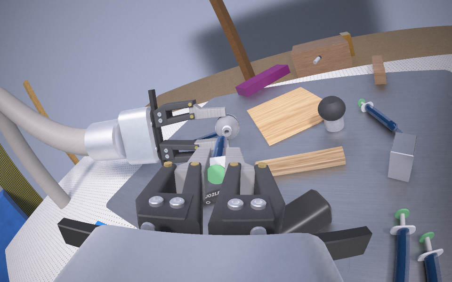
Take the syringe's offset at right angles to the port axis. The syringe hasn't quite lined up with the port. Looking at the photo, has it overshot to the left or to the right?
It has overshot to the left.
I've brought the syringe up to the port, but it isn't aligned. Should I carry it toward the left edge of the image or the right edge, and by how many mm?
The right edge, 4.3 mm
